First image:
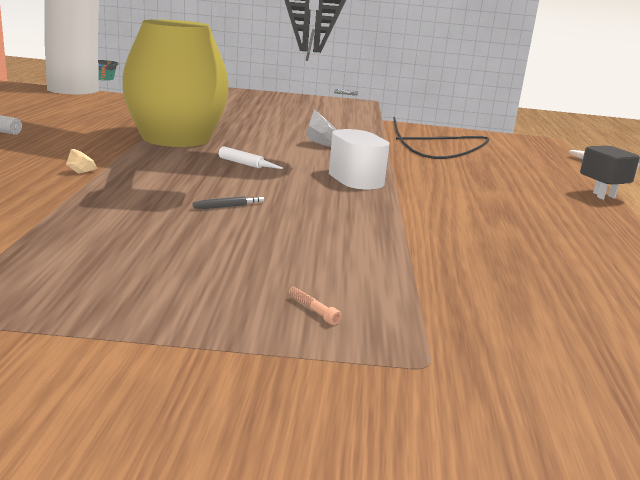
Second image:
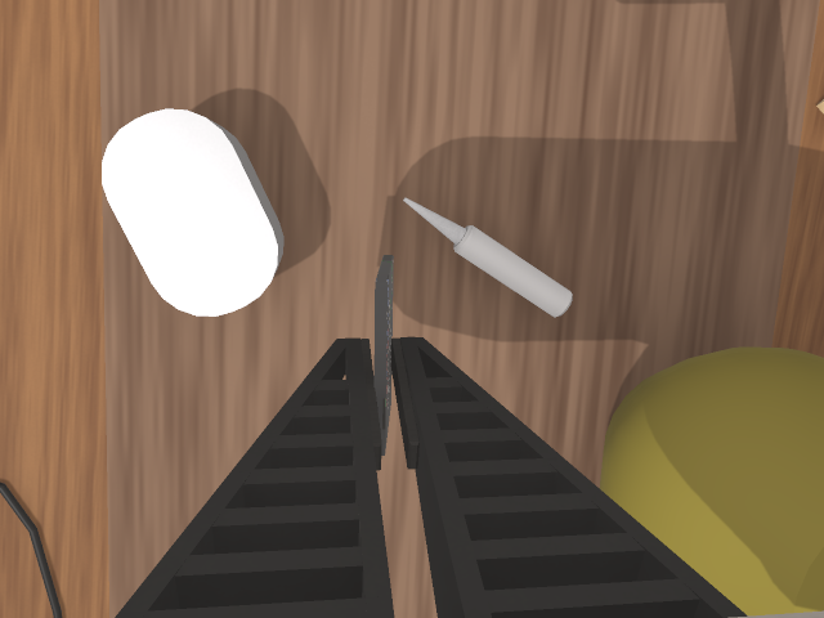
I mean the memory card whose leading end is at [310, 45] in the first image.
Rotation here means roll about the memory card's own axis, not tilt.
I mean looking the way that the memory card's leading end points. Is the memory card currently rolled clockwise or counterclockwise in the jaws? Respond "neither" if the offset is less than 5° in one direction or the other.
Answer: Counterclockwise

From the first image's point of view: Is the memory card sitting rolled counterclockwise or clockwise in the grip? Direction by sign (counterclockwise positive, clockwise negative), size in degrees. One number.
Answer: -8

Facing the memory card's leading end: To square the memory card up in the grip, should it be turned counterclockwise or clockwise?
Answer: Counterclockwise
